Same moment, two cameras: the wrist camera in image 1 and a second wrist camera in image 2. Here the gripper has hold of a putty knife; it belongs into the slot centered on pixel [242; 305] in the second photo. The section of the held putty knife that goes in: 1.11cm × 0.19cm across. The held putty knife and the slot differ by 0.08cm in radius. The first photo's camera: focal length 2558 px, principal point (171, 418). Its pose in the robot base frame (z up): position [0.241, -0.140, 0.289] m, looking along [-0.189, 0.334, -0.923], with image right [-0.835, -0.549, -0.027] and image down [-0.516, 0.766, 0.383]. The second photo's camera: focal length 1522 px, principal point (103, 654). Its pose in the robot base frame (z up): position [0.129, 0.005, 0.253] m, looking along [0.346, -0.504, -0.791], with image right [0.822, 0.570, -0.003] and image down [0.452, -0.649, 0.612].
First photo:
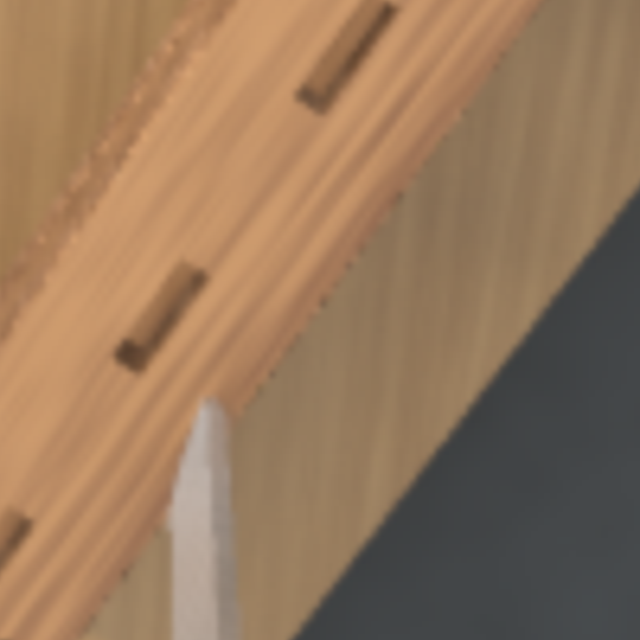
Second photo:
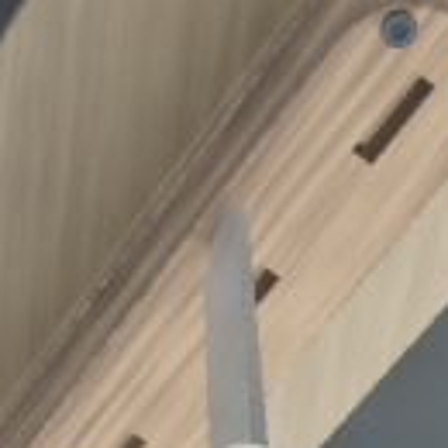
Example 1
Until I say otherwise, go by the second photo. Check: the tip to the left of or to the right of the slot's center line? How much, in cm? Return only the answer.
0.09 cm left
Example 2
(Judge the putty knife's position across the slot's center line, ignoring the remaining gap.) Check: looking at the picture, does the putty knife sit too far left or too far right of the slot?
Too far left
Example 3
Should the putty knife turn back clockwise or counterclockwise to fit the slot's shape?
clockwise
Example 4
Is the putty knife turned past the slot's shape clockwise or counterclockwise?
counterclockwise
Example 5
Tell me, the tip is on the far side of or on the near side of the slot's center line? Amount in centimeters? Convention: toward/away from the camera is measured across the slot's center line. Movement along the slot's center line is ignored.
1.26 cm to the near side
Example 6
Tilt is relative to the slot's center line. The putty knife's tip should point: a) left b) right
a
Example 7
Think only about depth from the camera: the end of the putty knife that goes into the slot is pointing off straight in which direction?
Toward the camera
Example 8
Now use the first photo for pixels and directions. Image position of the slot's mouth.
(160, 317)
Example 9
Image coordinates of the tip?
(196, 431)
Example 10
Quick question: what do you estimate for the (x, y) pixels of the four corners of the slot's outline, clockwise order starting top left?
(181, 257), (211, 277), (140, 376), (110, 358)
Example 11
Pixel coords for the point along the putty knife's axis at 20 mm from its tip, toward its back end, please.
(199, 505)
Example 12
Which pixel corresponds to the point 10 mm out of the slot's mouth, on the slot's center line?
(157, 353)
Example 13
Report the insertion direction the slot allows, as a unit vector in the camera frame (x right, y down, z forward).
[0.03, -0.38, 0.92]
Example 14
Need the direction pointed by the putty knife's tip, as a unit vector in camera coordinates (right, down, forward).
[0.00, -0.34, 0.94]
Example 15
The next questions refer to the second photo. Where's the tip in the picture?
(223, 224)
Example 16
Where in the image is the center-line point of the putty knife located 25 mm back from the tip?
(228, 309)
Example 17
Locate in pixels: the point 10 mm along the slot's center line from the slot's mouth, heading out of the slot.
(247, 336)
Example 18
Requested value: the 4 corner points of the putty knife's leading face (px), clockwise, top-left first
(231, 198), (238, 200), (216, 251), (209, 248)
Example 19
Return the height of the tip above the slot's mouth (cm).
0.04
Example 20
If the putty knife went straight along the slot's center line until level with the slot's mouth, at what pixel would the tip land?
(223, 223)
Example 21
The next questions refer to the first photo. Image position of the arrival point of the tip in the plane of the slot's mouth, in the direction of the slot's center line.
(196, 429)
